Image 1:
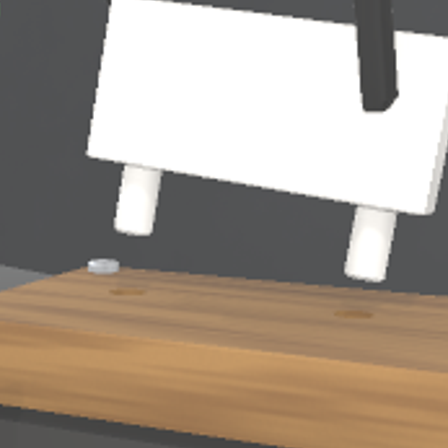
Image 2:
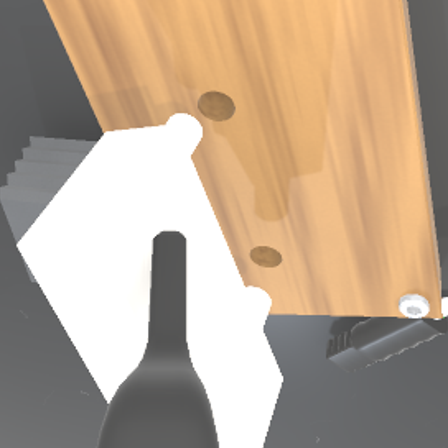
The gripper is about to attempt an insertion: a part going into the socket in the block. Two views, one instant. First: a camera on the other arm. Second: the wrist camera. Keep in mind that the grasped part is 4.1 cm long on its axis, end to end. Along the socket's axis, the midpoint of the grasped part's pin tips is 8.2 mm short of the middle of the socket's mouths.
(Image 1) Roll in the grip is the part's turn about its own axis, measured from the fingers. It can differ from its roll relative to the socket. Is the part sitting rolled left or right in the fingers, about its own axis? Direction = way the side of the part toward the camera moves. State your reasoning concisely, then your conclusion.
Across its leading end, its midline runs from x=115, y=229 to x=382, y=282
Square in the fingers, that would run from x=142, y=230 to x=361, y=283
So it's rolled about 23° right
Answer: Right
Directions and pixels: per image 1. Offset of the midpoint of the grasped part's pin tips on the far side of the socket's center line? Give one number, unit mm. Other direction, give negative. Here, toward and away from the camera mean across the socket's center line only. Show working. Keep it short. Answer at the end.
Image 1: leading end at x=244, y=255, socket at x=235, y=302
Image 2: leading end at x=223, y=217, socket at x=243, y=187
Let g be the gap along the axis, d the offset away from image 1's camera, and s the offset to the right in image 1
s ≈ 1.2 mm
In image 1 it looks 8.4 mm out along the axis: 0.98 g + 0.18 d = 8.4
In image 2 it looks -2.4 mm across the axis (right is positive): -0.72 d - 0.7 s = -2.4
Solving: g = 8.2 mm, d = 2.2 mm
Answer: 2.2
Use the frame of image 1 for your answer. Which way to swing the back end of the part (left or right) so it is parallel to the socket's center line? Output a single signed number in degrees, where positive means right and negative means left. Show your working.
Leading end at x=244, y=255
30 mm back along its center line: x=275, y=83
If it were straight, that would be at x=249, y=81
The difference has a component of 26.0 px right
At about 5.89 px/mm, that's 26.0 / 5.89 = 4.4 mm
Its back end leans asin(4.4 / 30) = 8° that way, so its leading end points left
Answer: -8
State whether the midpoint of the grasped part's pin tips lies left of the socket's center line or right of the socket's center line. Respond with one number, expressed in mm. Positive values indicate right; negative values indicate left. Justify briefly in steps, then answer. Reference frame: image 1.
Leading end at x=244, y=255, socket at x=235, y=302
Gap along the axis ≈ 8.2 mm
Pushed straight in, it lands at x=242, y=300
Its miss has a component of 6.9 px right
Scale that way ≈ 5.73 px/mm
Offset = 6.9 / 5.73 = 1.2 mm
Answer: 1.2
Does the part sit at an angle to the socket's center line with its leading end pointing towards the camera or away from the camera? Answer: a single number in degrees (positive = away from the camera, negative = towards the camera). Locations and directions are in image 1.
-3
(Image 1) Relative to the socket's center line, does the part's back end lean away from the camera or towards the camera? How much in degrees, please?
Away, 3°
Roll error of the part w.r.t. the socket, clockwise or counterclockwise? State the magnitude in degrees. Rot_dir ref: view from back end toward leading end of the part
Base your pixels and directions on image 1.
Counterclockwise, 6°
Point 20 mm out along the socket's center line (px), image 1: x=239, y=188
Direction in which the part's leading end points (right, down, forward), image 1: [-0.16, 0.97, 0.16]
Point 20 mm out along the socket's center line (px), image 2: x=224, y=267
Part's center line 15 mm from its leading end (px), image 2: x=196, y=272
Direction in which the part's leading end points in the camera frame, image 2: [0.35, -0.52, 0.78]
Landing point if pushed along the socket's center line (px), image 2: x=231, y=187
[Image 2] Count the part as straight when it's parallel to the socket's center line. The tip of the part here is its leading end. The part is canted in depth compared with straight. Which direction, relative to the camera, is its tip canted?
Away from the camera
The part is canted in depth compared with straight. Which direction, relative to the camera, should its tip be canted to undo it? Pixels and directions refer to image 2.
Toward the camera
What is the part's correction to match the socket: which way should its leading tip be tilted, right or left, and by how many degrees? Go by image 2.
Left, 8 degrees
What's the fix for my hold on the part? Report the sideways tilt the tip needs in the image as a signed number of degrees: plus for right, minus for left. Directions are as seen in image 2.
-8°
